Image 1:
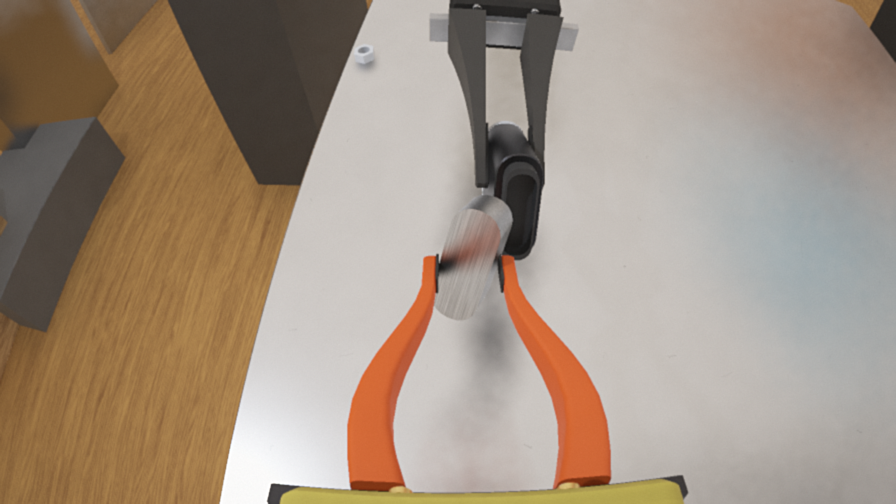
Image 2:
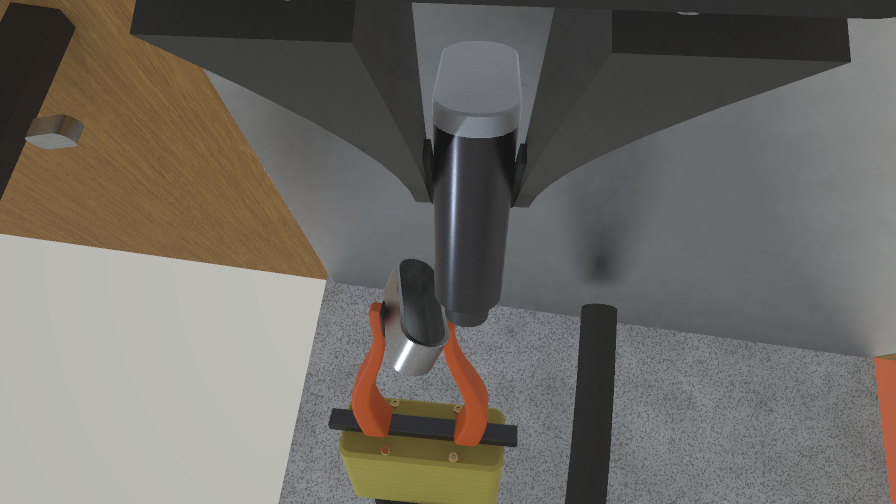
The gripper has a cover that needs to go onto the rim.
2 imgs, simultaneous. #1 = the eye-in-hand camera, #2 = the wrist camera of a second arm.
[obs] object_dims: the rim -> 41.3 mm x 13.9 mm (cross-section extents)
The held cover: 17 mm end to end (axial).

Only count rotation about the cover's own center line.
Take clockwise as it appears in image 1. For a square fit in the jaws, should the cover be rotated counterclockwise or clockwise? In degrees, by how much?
counterclockwise, 15 degrees
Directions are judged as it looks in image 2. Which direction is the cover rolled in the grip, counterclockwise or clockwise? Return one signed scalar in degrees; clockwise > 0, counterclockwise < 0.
-15
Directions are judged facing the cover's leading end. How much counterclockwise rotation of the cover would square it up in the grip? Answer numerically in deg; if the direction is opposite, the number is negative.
-15
